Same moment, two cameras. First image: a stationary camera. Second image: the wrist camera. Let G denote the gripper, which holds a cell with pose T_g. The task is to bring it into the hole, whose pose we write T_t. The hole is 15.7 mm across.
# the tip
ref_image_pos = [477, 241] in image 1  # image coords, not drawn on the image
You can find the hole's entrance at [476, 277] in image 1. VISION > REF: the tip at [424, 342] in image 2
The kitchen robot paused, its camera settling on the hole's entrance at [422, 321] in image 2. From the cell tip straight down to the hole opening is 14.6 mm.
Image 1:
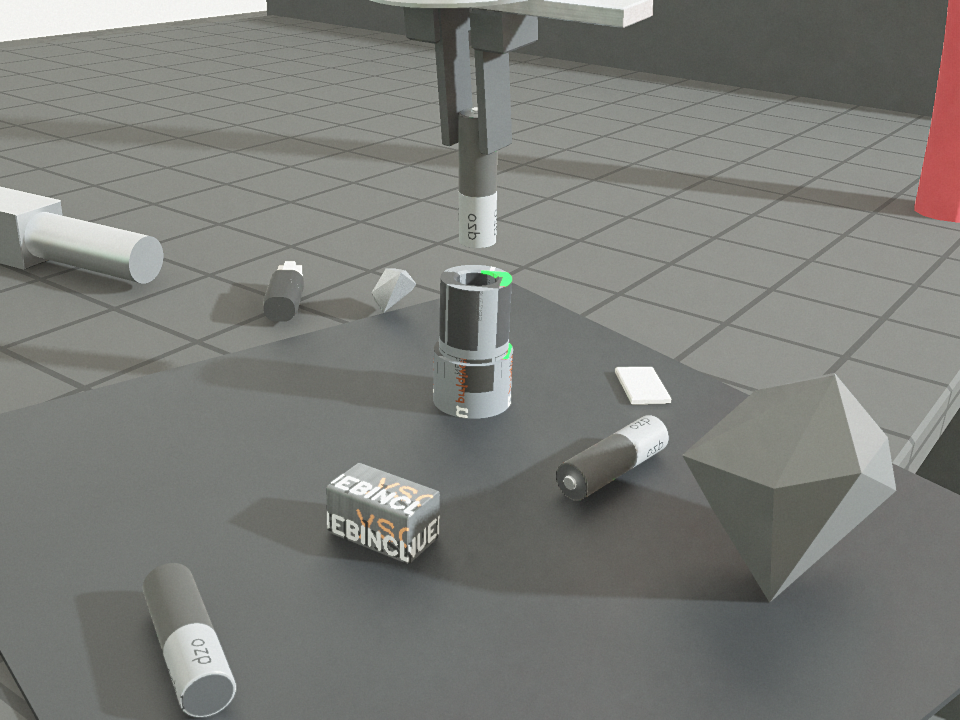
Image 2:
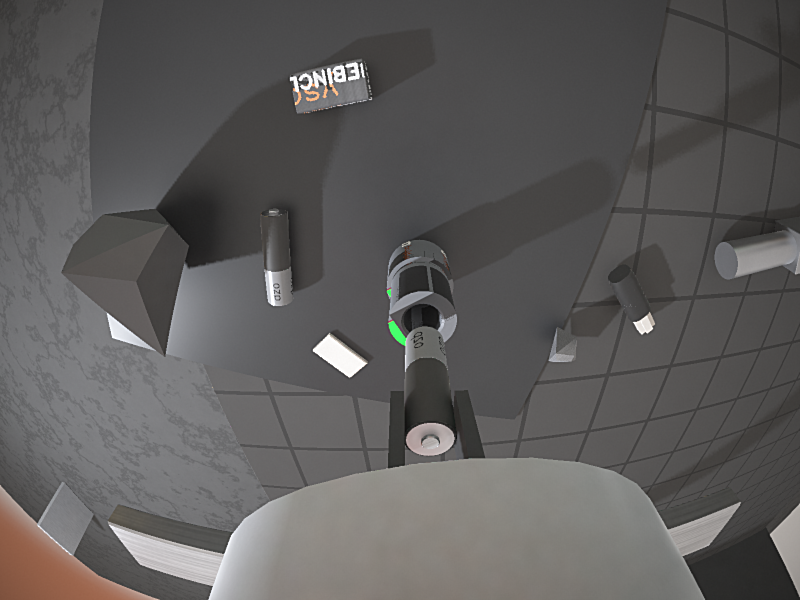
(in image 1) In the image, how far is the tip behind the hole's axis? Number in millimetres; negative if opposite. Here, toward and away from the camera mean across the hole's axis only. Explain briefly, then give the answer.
Image 1: tip at [477, 241], hole at [476, 277]
Image 2: tip at [424, 342], hole at [422, 321]
Let g be the gap along the axis, d the offset away from image 1's camera, and s the offset to the right in image 1
s ≈ 0.0 mm
In image 1 it looks 13.7 mm out along the axis: 0.93 g + 0.36 d = 13.7
In image 2 it looks 0.1 mm across the axis (right is positive): 0.55 d - 0.84 s = 0.1
Solving: g = 14.7 mm, d = 0.2 mm
Final answer: 0.2

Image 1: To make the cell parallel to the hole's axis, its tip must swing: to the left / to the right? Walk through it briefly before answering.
Tip at [477, 241]
30 mm back along its center line: [477, 166]
If it were straight, that would be at [480, 164]
The difference has a component of 2.3 px to the left
At about 2.7 px/mm, that's 2.3 / 2.7 = 0.9 mm
Its rear end leans asin(0.9 / 30) = 2° that way, so its tip points to the right
Final answer: left

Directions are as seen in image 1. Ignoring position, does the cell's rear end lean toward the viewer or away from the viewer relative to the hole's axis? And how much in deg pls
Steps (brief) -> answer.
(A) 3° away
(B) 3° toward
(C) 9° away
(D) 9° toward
If it were straight, the cell would be seen about 71° from end-on
It's seen about 68° from end-on
Its rear end leans 71 - 68 = 3° toward the viewer, so its tip points away from the viewer
Final answer: B

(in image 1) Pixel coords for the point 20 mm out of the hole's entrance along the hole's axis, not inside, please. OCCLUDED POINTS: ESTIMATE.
[478, 228]

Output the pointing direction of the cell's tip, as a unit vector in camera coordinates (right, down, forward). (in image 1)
[-0.01, 0.88, 0.48]

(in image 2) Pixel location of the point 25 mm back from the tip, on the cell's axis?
[427, 383]

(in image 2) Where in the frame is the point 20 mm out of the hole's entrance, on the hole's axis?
[424, 350]

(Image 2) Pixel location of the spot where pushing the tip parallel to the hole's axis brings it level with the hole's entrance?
[423, 322]

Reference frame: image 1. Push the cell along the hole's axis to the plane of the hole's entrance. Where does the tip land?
[476, 277]

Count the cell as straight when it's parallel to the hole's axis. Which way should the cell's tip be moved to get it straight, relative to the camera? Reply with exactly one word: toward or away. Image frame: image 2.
toward

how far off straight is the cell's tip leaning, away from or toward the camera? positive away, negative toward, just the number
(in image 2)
+4°
